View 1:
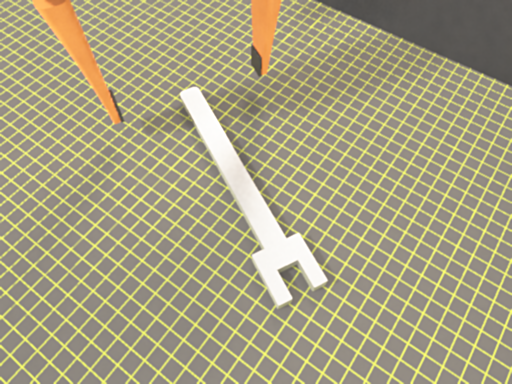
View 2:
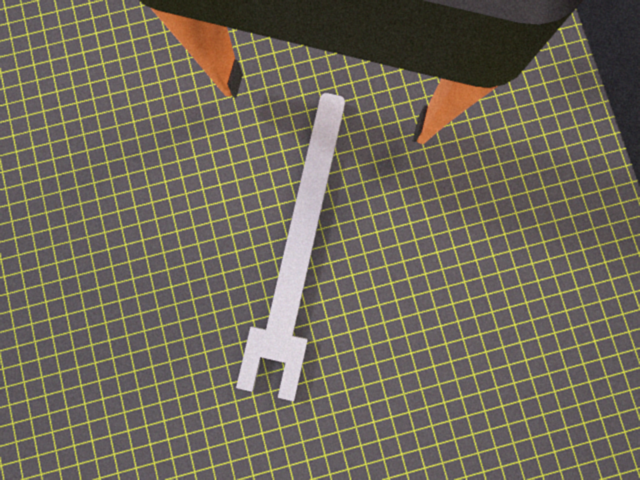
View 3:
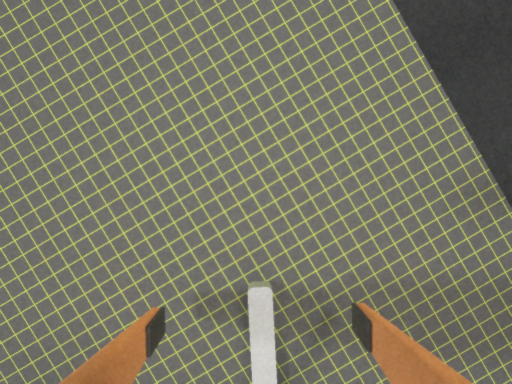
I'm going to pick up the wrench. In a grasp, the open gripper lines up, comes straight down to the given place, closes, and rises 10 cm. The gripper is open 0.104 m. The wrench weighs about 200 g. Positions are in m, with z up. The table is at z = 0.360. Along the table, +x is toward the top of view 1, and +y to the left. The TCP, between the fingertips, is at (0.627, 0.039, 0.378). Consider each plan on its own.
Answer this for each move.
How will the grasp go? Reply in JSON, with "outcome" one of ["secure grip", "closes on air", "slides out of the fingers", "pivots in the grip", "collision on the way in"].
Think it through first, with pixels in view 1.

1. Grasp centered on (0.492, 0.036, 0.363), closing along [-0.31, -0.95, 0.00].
Open fingertips: (104, 250) and (263, 302)
Their height above the table: 0.003 m
Way in: a finger hits the wrench at (270, 289).
Answer: {"outcome": "collision on the way in"}

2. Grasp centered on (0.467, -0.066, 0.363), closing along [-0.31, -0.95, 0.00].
Open fingertips: (270, 290) and (448, 348)
Their height above the table: 0.003 m
Way in: a finger hits the wrench at (269, 288).
Answer: {"outcome": "collision on the way in"}

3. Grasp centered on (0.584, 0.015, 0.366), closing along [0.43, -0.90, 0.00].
Open fingertips: (152, 176) and (287, 125)
Their height above the table: 0.006 m
Way in: clear.
The fingers overlap it by 0.003 m from their tips.
Width at the pads: 0.014 m
Once gripped, the pads press on it head-on.
Weight: about 200 g
Center of mass: (242, 189), 0.035 m horizontally from the middle of where it's gripped
The pads can hold that.
Answer: {"outcome": "secure grip"}

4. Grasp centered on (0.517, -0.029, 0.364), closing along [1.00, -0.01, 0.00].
Open fingertips: (290, 320) and (285, 168)
Their height above the table: 0.004 m
Way in: clear.
The fingers overlap it by 0.004 m from their tips.
Width at the pads: 0.050 m
Once gripped, the pads press on it head-on.
Weight: about 200 g
Center of mass: (242, 189), 0.058 m horizontally from the middle of where it's gripped
The pads can hold that.
Answer: {"outcome": "secure grip"}

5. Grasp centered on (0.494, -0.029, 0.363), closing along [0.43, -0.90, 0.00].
Open fingertips: (209, 310) and (361, 238)
Their height above the table: 0.003 m
Way in: clear.
The fingers overlap it by 0.005 m from their tips.
Width at the pads: 0.032 m
Once gripped, the pads press on it head-on.
Weight: about 200 g
Center of mass: (242, 189), 0.064 m horizontally from the middle of where it's gripped
The pads can hold that.
Answer: {"outcome": "secure grip"}

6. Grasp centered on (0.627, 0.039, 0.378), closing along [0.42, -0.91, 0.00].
Open fingertips: (121, 114) and (254, 71)
Their height above the table: 0.018 m
Way in: clear.
Between the pads: nothing. They close 0.010 m short of it.
Answer: {"outcome": "closes on air"}
